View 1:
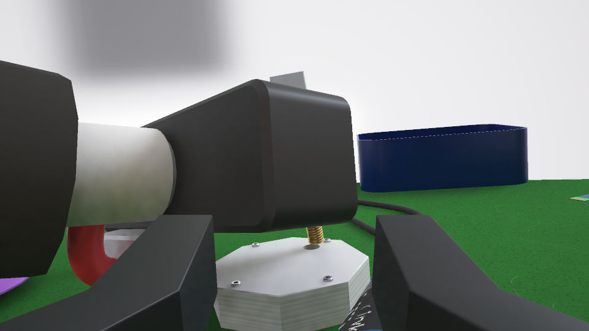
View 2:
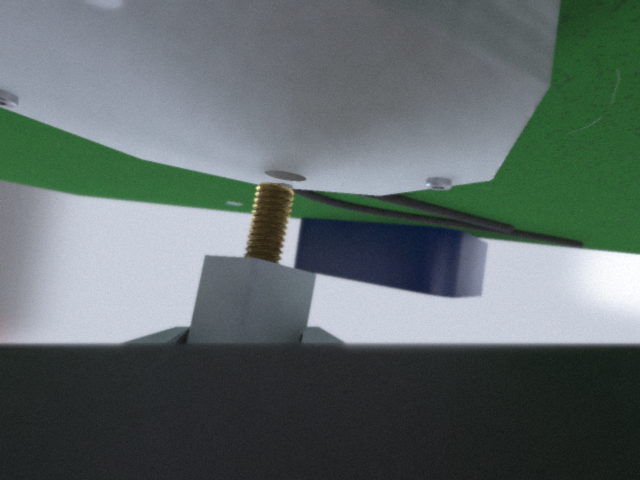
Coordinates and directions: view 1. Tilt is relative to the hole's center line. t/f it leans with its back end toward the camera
true
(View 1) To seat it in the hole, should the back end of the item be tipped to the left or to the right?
right
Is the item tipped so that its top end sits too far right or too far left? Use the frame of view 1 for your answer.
left
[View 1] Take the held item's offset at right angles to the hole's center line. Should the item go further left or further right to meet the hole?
left
